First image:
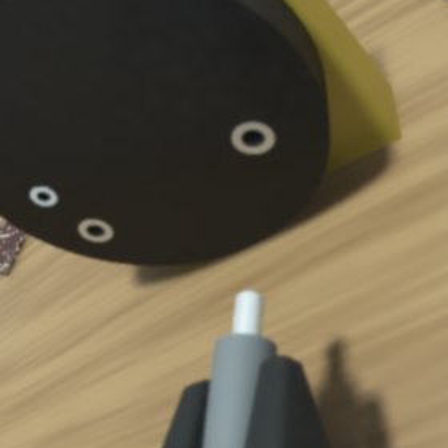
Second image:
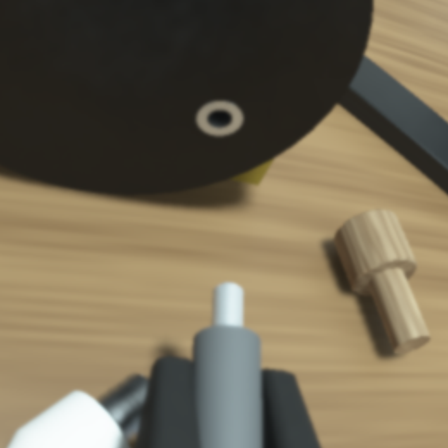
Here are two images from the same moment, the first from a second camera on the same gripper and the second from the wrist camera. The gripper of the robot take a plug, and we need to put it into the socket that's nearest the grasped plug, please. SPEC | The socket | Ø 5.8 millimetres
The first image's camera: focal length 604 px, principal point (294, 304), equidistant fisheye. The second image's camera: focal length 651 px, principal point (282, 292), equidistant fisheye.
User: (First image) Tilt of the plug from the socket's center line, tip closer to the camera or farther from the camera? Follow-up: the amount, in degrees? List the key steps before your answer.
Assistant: If it were straight, the plug would be seen about 58° from end-on
It's seen about 59° from end-on
Its rear end leans 59 - 58 = 1° farther from the camera, so its tip points closer to the camera
Answer: 1 degree closer
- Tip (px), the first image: (250, 295)
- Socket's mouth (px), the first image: (253, 138)
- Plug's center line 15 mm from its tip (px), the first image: (244, 367)
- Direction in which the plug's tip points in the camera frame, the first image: [0.04, -0.86, 0.50]
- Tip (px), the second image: (228, 288)
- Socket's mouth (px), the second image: (219, 118)
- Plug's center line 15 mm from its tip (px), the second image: (226, 363)
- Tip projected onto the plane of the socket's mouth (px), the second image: (223, 120)
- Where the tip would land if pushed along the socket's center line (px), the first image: (256, 137)
